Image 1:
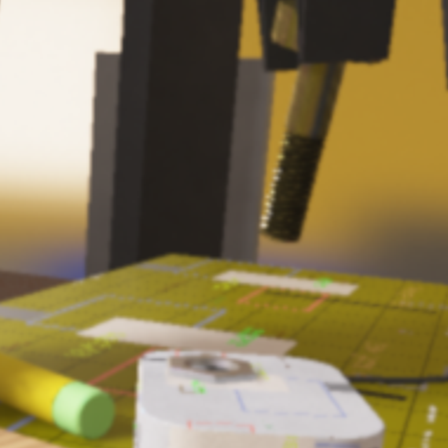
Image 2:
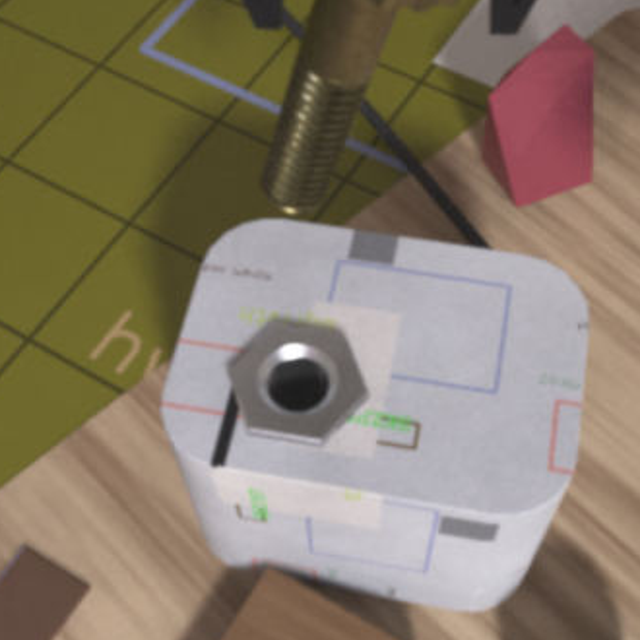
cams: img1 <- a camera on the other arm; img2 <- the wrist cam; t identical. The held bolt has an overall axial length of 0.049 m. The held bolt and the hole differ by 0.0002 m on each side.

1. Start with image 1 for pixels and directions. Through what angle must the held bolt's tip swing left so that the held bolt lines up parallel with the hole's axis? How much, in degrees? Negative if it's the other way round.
-7
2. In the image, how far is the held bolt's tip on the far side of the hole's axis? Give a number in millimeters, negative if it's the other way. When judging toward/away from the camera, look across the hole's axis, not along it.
4.0
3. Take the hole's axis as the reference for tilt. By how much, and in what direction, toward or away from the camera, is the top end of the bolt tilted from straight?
15° toward the camera
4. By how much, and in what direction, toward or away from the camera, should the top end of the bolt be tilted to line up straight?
15° away from the camera
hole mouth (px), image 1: [211, 364]
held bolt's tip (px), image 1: [280, 235]
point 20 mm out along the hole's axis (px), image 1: [218, 281]
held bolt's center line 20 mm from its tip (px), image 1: [301, 151]
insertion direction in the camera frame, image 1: [-0.07, 0.95, 0.29]
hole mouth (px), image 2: [297, 379]
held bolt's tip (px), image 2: [292, 189]
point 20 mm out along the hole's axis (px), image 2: [291, 313]
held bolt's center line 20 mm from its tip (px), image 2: [328, 84]
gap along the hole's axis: 31.4 mm
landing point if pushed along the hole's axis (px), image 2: [301, 309]
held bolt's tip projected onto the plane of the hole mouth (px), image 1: [266, 365]
